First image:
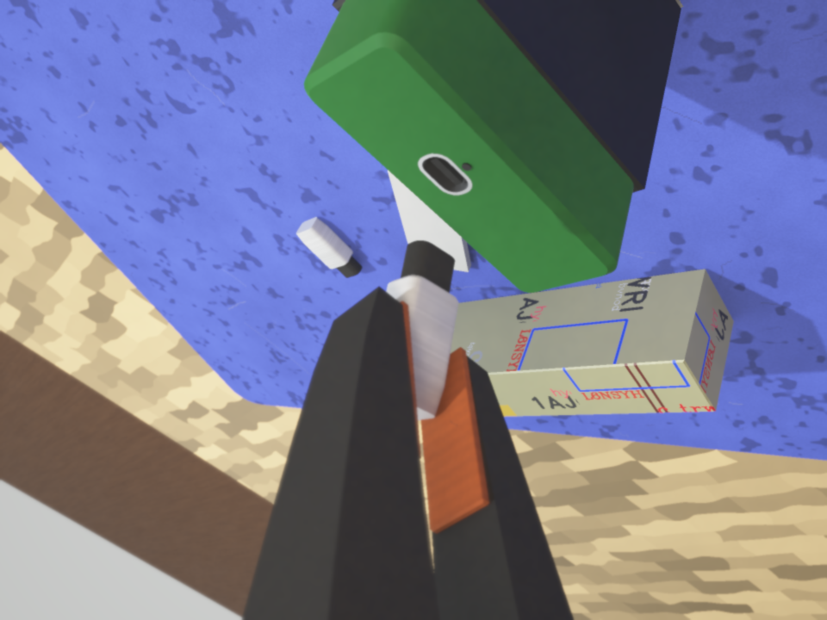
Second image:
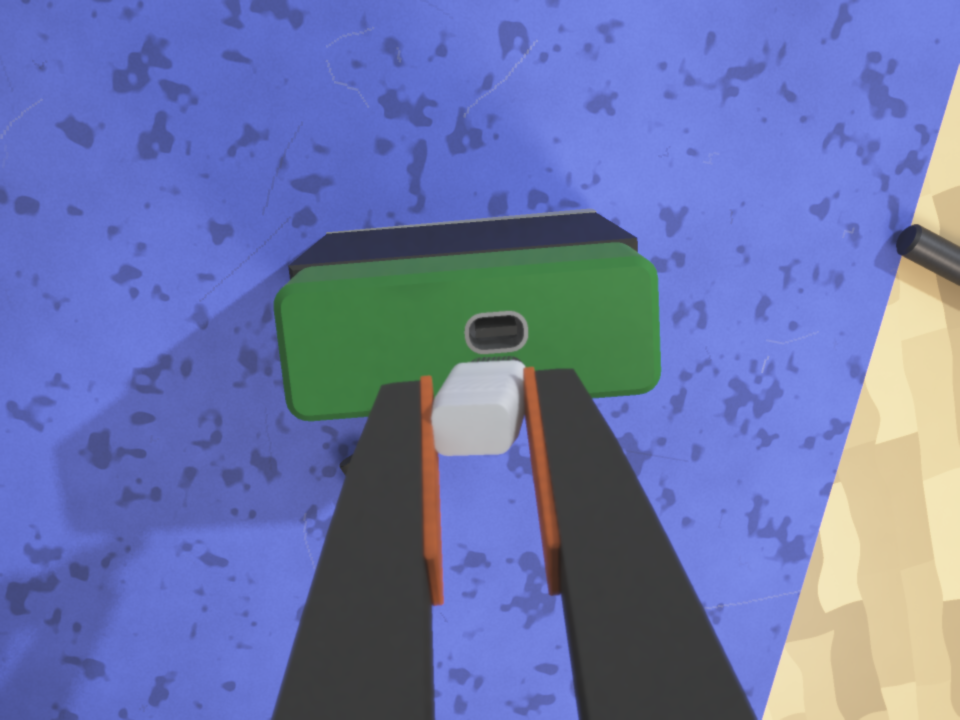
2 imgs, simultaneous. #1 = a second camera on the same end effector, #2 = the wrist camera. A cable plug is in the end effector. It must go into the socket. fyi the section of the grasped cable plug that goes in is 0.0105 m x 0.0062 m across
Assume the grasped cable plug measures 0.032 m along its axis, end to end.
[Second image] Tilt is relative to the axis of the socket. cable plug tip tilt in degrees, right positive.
9.0
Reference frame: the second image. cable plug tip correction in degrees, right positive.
-9.0
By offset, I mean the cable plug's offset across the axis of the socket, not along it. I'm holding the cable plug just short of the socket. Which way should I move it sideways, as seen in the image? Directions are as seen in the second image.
Right.
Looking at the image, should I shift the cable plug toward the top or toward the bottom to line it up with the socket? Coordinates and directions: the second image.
Shift it toward the top of the image.
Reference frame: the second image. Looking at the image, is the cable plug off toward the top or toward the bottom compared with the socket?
It's off toward the bottom of the image.
